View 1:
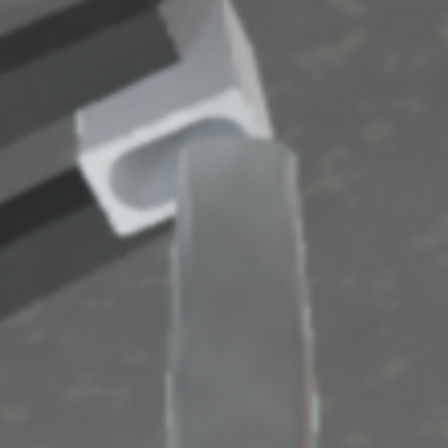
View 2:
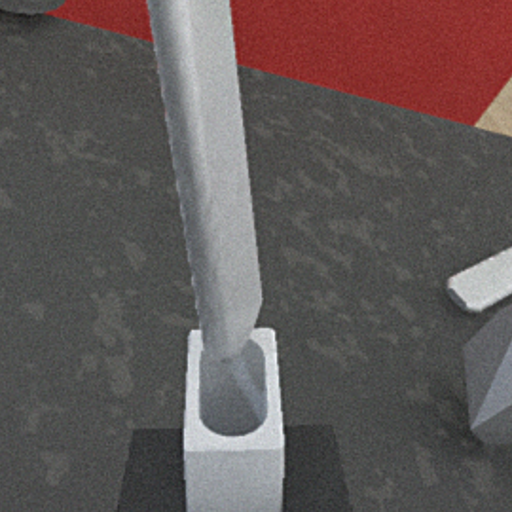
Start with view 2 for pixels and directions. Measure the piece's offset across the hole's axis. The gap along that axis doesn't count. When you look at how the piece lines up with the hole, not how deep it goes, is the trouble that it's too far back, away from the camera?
Yes
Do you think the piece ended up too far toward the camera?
No
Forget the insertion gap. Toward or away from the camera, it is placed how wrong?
Too far away from the camera
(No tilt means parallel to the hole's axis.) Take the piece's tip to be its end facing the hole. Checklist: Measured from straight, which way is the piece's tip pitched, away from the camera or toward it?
The tip is pitched 3° away from the camera.
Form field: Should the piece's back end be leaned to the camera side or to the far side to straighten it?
The back end should be leaned 3° to the far side.
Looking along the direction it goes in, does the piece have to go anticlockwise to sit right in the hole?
Yes
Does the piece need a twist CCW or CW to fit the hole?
It needs a 24° twist CCW.
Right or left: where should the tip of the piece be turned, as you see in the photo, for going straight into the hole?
left
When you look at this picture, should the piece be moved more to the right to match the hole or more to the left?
left
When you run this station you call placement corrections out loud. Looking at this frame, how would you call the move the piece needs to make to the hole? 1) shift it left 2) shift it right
1
